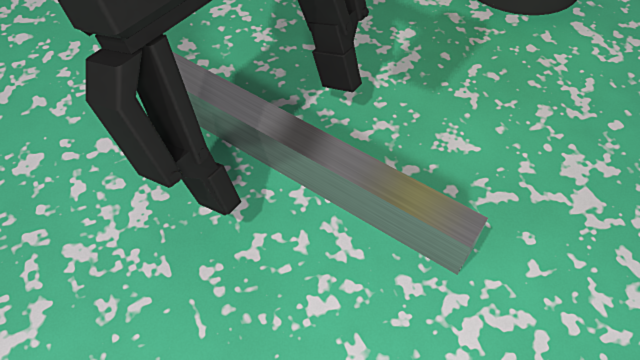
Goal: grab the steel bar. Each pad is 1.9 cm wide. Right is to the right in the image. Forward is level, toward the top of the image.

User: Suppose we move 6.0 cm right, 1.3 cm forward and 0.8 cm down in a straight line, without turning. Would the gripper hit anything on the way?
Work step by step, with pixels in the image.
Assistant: Path of the gripper's tip: (286, 138) to (401, 130)
Height above the table: 1.6 cm to 0.8 cm
After 4.8 cm, a finger hits the steel bar at (299, 152).
Answer: Yes
